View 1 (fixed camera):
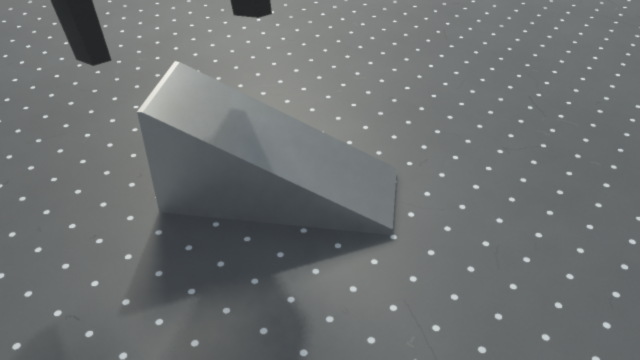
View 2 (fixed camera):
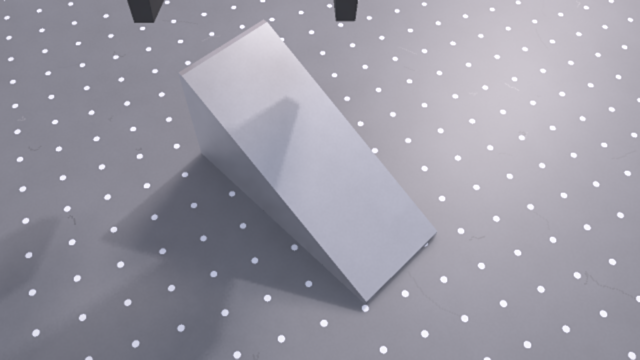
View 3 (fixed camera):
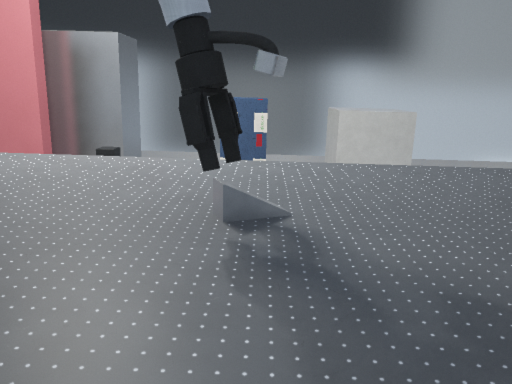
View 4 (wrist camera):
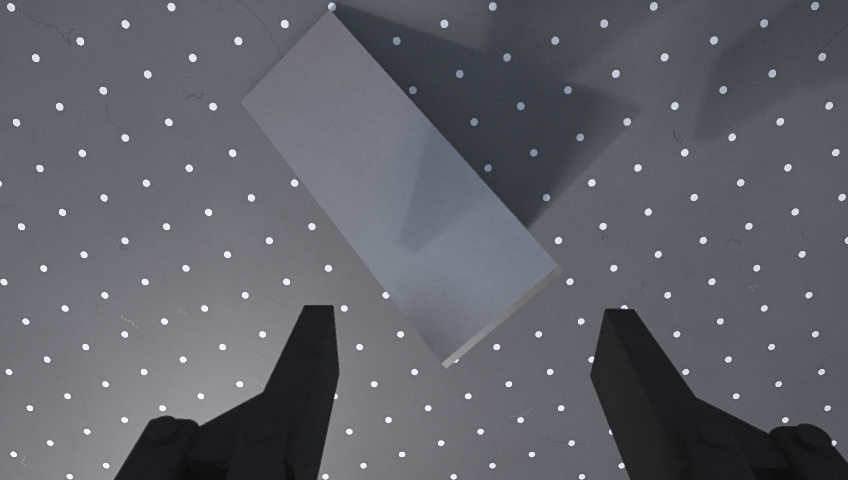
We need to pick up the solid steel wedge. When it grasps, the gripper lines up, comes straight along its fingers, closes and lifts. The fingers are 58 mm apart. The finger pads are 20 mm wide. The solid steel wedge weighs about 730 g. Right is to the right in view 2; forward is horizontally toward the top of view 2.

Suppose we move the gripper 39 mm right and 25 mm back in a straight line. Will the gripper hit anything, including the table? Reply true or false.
false
